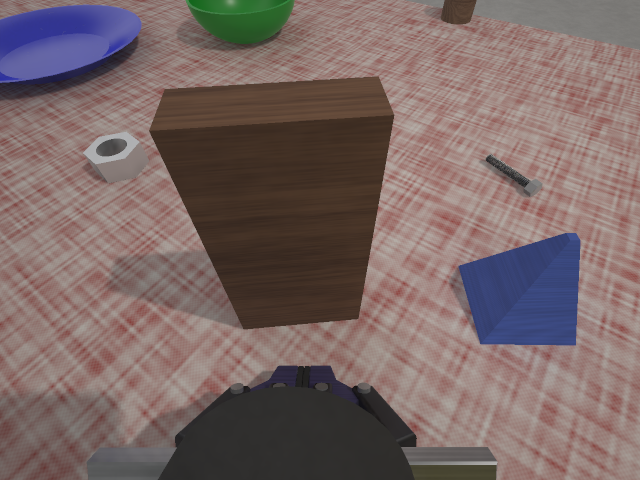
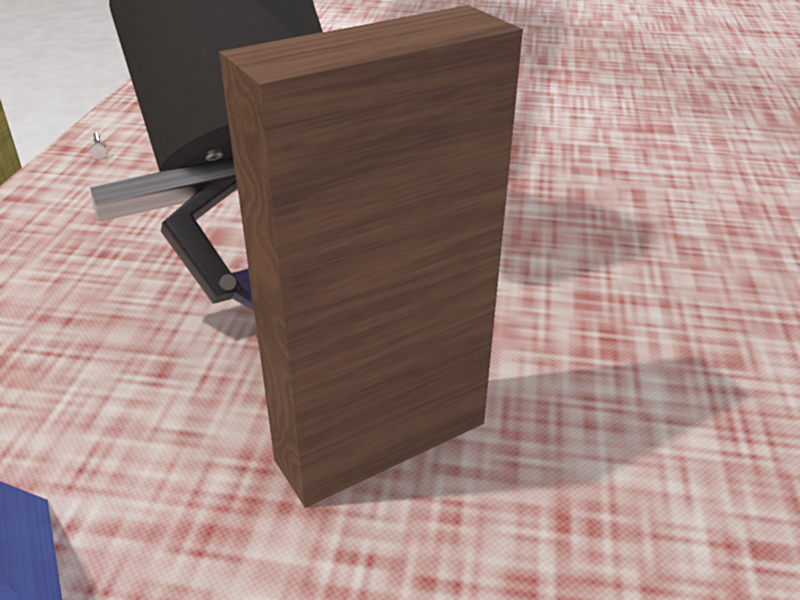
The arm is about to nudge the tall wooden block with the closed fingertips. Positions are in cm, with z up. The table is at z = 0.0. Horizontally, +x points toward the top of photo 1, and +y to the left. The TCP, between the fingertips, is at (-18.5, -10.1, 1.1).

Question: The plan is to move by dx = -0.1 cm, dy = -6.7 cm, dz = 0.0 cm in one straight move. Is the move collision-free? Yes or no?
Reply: Yes

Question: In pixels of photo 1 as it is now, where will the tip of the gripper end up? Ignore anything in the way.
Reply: (463, 379)

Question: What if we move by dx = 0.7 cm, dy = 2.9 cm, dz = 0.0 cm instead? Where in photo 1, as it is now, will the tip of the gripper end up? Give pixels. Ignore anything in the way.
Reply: (238, 361)
